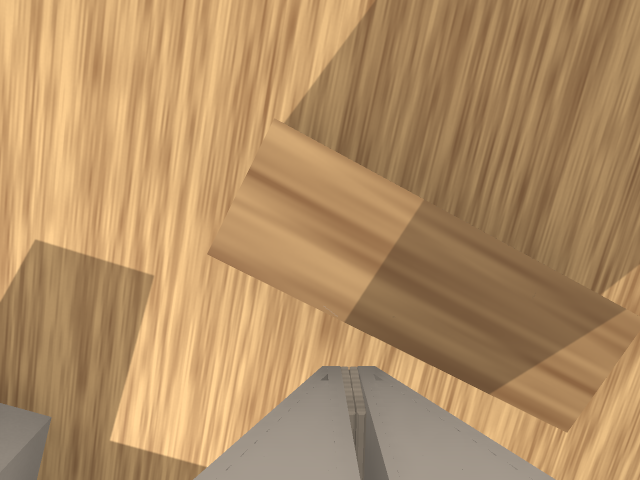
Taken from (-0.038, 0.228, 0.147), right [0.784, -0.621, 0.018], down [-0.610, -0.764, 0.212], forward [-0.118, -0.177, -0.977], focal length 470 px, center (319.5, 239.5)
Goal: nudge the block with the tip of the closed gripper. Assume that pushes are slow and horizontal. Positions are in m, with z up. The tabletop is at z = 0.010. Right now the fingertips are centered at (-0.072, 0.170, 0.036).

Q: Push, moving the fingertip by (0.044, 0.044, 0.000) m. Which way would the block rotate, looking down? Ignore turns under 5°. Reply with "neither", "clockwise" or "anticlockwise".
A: clockwise

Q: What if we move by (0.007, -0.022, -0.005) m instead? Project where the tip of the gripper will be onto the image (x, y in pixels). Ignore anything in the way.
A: (414, 429)

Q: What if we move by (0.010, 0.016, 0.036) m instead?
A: (353, 412)
